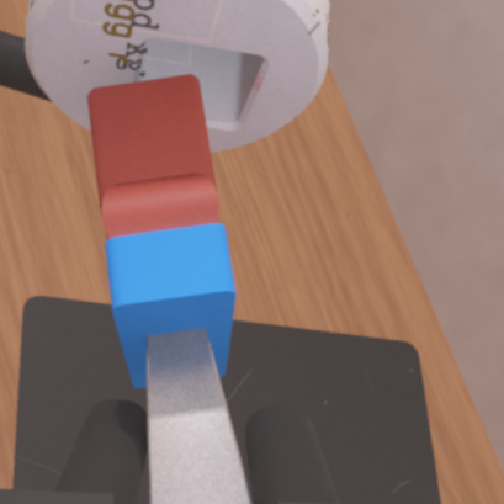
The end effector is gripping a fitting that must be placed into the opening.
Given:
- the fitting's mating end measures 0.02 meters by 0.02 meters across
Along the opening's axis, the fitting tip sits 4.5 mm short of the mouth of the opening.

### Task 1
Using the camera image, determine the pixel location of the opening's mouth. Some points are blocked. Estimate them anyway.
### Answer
(194, 88)
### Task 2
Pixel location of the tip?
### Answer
(145, 115)
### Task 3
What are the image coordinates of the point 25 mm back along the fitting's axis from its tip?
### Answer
(161, 235)
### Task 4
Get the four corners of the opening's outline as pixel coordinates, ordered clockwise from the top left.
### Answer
(146, 40), (266, 60), (236, 128), (132, 113)
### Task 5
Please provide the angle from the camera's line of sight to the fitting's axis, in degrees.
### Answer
54
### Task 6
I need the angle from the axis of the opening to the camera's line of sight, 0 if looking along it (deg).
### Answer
55
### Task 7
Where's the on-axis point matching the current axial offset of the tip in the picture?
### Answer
(193, 109)
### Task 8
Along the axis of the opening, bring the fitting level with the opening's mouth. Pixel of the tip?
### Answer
(147, 94)
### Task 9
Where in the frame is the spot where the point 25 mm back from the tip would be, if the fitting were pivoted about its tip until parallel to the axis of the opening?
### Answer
(134, 239)
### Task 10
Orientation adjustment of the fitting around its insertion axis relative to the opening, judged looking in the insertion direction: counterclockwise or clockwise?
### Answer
clockwise
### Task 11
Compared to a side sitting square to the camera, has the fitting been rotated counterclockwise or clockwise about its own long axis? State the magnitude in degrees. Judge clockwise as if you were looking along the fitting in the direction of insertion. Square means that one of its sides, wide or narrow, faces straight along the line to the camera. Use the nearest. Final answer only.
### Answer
1° clockwise
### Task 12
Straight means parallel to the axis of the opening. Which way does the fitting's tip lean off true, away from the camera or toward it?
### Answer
Away
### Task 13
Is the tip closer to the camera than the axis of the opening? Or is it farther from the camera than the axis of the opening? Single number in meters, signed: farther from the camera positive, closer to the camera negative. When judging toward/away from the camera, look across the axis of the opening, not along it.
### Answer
+0.003
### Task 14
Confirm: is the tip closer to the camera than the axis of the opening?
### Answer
no
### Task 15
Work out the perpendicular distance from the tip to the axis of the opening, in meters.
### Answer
0.009
